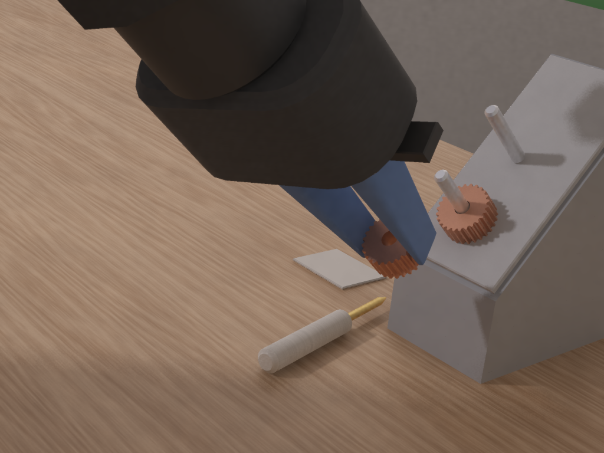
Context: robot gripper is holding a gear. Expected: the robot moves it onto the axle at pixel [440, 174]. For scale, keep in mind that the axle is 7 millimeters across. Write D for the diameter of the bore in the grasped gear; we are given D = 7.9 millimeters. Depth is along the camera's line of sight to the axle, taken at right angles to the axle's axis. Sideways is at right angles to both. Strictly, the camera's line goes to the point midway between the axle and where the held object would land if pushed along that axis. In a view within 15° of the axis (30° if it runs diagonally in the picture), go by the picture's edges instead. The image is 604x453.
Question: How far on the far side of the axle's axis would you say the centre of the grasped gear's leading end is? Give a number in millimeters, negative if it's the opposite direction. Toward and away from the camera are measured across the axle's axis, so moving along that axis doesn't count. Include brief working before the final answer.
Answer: Leading end at (401, 252), axle at (440, 174)
Gap along the axis ≈ 4.7 mm
Pushed straight on, it lands at (405, 258)
Its miss has a component of 47.5 px toward the camera
Scale that way ≈ 1.65 px/mm
Offset = 47.5 / 1.65 = 28.8 mm
So: -28.8
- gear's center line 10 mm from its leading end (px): (391, 240)
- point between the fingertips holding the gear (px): (399, 246)
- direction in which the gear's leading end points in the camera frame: [0.48, 0.54, 0.69]
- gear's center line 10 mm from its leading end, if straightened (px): (391, 240)
